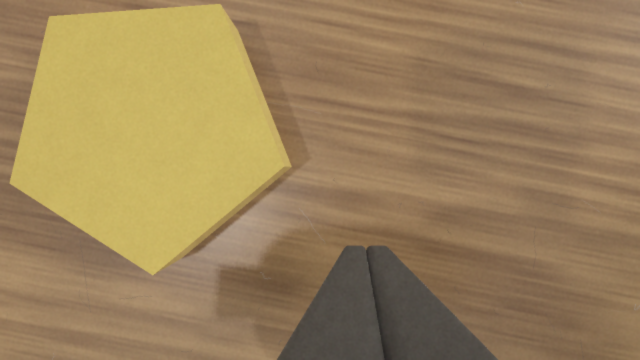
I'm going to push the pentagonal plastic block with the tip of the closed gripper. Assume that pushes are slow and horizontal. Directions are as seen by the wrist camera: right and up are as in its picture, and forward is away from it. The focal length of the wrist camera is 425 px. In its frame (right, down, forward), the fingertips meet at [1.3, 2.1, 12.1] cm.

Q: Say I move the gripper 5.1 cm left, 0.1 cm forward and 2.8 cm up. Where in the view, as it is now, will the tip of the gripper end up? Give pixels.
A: [189, 153]

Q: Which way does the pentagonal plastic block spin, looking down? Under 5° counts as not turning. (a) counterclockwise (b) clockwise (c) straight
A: c
